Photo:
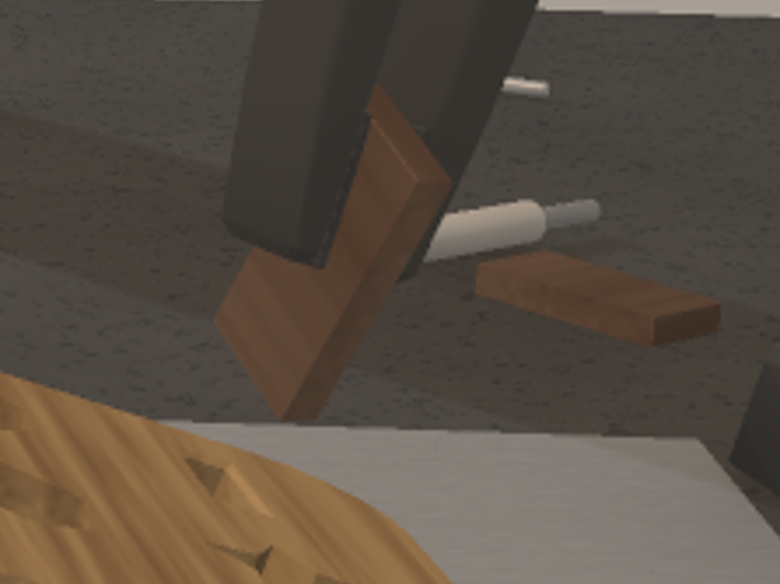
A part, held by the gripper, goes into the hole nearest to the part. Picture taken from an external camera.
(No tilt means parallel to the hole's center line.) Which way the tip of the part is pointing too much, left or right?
It points too much to the left.
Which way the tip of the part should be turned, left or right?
It should be turned to the right.
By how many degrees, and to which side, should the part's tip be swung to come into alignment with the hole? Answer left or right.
6.5 degrees, right
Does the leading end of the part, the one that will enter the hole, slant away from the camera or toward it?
away
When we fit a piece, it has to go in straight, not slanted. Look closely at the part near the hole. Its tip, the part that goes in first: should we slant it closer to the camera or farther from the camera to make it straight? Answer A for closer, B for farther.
A
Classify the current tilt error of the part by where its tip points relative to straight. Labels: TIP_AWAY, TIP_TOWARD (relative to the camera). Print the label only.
TIP_AWAY
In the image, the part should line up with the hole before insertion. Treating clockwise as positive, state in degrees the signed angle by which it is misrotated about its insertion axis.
-24.0°
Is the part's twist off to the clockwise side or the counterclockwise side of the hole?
counterclockwise
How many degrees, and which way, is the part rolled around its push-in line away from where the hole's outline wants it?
24.0° counterclockwise.
